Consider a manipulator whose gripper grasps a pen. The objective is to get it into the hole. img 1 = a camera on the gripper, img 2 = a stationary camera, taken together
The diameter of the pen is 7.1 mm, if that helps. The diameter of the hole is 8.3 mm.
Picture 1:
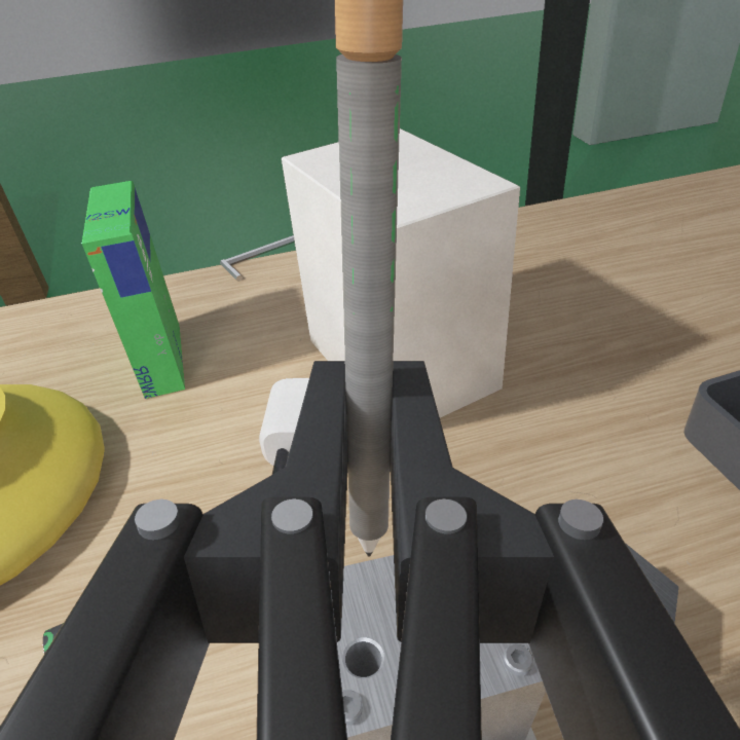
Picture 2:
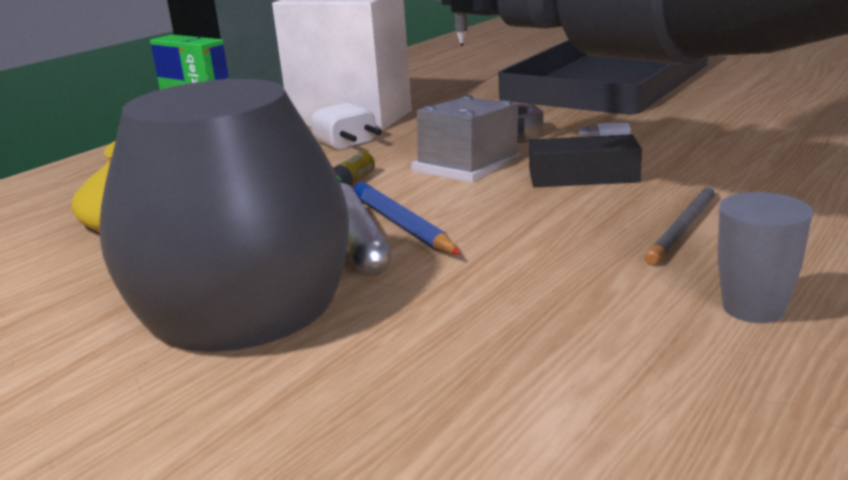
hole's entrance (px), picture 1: (363, 657)
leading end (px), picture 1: (369, 555)
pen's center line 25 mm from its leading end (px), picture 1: (369, 460)
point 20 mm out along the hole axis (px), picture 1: (364, 609)
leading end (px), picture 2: (462, 46)
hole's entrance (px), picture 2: (461, 111)
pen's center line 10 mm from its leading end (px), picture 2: (461, 28)
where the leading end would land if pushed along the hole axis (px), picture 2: (461, 111)
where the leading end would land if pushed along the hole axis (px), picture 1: (365, 654)
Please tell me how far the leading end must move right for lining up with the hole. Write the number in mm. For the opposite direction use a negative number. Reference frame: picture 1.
-0.5
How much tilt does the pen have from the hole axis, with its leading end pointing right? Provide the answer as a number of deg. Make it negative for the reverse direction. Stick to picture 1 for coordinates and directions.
+1
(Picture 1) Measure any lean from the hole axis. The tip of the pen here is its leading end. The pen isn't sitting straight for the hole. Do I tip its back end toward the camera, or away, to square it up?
Toward
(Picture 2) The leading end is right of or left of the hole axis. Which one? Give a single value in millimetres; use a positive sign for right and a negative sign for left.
0.0
